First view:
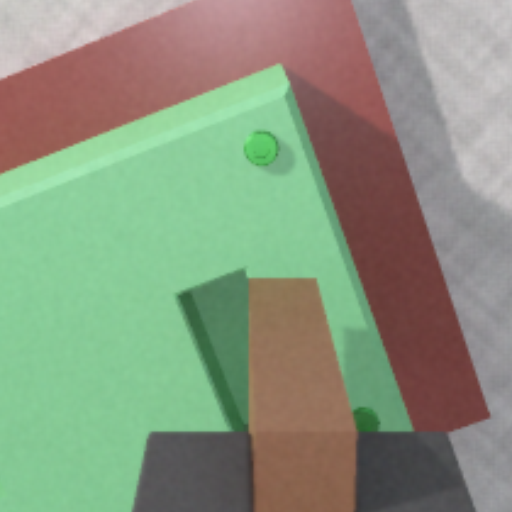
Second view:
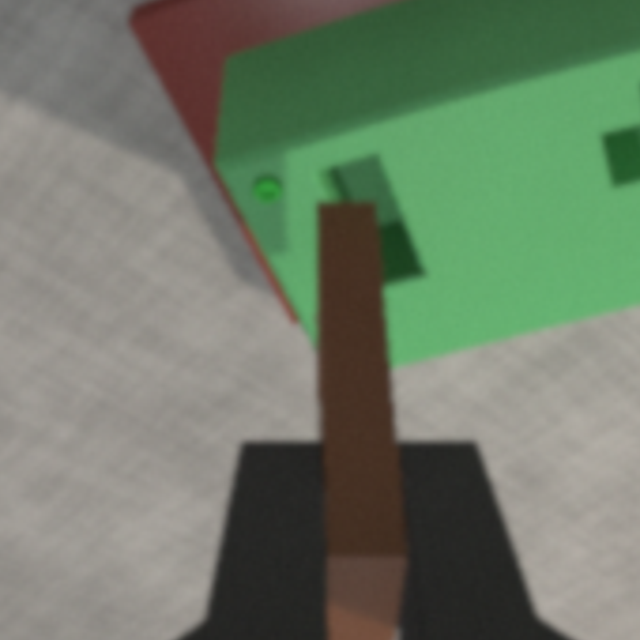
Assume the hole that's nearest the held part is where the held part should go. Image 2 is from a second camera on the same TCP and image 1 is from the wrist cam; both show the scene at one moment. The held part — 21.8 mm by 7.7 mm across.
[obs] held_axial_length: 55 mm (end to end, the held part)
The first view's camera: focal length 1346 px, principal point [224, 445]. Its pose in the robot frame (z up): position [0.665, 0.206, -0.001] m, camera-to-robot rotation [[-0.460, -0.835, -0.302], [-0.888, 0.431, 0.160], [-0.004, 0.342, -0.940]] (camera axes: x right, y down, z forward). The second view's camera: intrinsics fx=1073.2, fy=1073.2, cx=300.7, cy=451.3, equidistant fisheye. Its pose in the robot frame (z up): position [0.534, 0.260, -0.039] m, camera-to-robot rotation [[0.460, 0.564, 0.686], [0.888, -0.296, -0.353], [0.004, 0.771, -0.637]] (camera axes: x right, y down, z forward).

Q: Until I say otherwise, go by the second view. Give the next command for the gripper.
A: Roll the held part 21° counterclockwise, as seen from its tail end. Shift the held part 4.3 mm right and 1.4 mm towards the camera. Then push it straight in.
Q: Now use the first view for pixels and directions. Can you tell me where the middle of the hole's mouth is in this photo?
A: [245, 369]
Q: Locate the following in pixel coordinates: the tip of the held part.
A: [281, 369]
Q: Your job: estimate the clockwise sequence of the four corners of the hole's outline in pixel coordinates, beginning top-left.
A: [177, 296], [244, 270], [310, 439], [245, 462]
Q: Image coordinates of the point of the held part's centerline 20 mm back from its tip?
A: [287, 423]
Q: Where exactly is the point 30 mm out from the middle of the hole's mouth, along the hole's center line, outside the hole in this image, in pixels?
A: [248, 455]
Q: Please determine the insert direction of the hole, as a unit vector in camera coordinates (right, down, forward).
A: [0.00, -0.34, 0.94]
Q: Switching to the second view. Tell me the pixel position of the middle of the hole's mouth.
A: [372, 225]
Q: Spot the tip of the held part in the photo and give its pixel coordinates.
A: [343, 263]
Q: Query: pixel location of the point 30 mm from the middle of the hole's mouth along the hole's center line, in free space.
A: [385, 381]
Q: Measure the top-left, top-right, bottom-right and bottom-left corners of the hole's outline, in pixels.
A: [315, 173], [375, 155], [424, 274], [369, 290]
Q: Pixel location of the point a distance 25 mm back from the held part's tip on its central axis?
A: [351, 400]
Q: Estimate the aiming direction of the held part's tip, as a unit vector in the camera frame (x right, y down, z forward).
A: [-0.01, -0.78, 0.63]
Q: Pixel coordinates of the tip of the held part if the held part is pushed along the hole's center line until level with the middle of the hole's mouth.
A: [342, 235]
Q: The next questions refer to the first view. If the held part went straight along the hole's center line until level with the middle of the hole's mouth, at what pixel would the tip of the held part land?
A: [279, 355]
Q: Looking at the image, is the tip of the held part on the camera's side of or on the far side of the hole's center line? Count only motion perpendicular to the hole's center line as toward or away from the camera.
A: camera's side
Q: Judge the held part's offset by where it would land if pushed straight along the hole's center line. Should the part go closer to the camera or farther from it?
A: Farther
